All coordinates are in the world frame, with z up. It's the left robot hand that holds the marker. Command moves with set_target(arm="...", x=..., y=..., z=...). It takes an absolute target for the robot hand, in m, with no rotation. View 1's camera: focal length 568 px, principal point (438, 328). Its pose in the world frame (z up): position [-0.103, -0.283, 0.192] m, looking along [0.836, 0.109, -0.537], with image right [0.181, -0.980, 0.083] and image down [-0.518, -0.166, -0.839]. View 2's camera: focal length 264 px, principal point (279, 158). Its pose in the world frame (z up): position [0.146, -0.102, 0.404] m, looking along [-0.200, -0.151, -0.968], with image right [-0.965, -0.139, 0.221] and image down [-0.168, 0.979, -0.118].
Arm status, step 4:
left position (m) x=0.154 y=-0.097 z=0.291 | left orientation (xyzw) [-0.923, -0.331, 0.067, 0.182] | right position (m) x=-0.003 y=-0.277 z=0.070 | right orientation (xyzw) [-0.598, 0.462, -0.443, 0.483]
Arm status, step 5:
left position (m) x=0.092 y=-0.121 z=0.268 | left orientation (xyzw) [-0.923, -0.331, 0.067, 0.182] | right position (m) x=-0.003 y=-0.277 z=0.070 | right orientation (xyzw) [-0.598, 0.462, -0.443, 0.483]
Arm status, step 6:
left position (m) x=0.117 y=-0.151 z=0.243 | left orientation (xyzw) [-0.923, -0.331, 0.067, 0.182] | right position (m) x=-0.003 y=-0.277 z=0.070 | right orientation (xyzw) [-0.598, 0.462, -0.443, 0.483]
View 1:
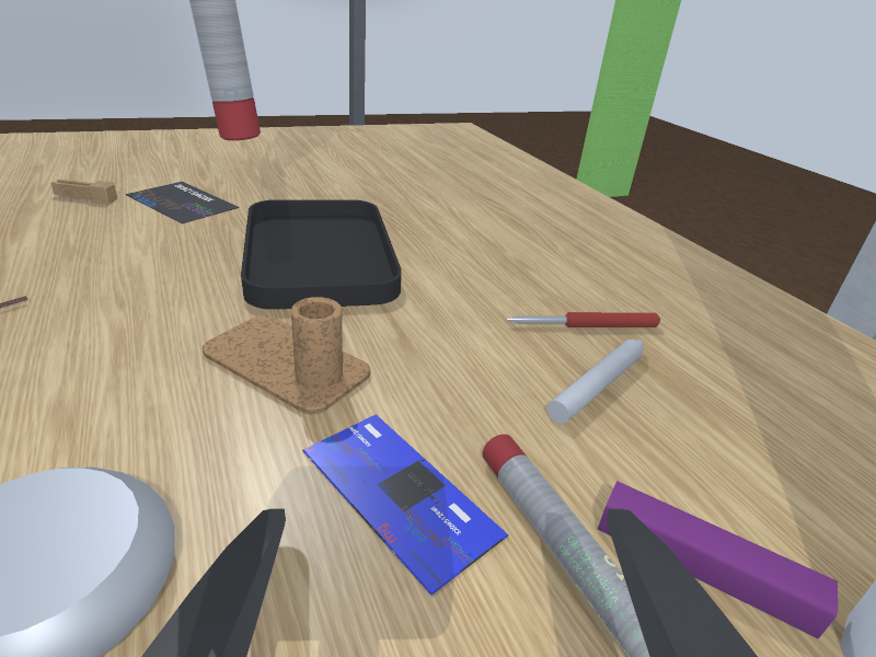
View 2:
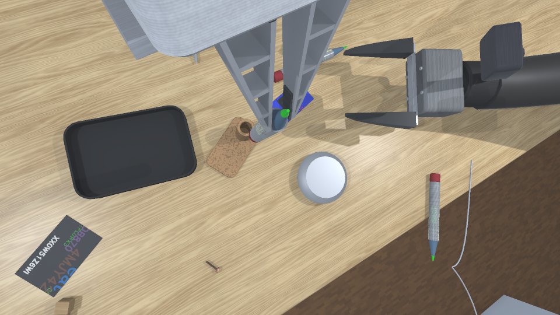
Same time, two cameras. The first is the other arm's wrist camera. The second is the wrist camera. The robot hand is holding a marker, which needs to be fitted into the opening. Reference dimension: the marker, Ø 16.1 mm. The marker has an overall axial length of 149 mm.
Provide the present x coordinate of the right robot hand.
-0.003 m

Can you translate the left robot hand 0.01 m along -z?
set_target(arm="left", x=0.117, y=-0.151, z=0.233)

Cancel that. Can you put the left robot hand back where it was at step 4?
set_target(arm="left", x=0.154, y=-0.097, z=0.291)
